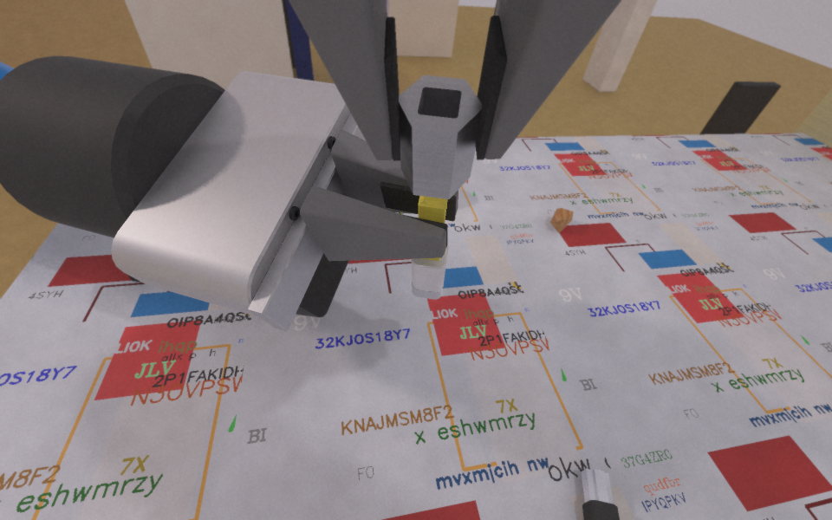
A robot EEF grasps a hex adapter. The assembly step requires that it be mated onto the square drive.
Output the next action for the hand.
It's lined up and straight, so push it straight on.
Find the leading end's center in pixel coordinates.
[435, 173]
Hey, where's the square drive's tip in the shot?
[433, 193]
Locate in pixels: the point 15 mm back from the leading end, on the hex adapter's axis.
[437, 137]
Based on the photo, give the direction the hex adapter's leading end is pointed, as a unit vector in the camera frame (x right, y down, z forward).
[0.00, 0.45, 0.89]
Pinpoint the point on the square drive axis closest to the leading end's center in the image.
[435, 173]
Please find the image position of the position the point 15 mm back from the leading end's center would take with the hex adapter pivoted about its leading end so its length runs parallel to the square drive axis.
[437, 137]
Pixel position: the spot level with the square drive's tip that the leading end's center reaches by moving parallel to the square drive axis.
[433, 193]
